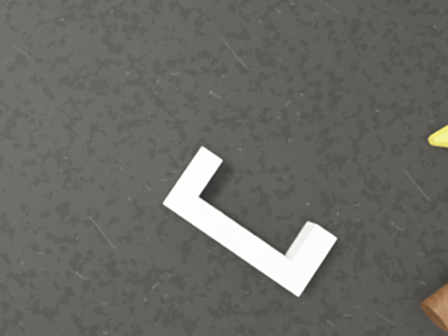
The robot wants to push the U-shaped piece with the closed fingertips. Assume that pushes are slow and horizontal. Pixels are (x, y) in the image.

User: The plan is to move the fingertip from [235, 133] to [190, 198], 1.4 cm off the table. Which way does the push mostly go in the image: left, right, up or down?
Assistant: down

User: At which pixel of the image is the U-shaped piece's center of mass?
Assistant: [242, 227]

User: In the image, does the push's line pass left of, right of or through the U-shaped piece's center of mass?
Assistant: Left of it

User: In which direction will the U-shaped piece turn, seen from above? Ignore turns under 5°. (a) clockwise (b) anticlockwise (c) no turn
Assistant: b
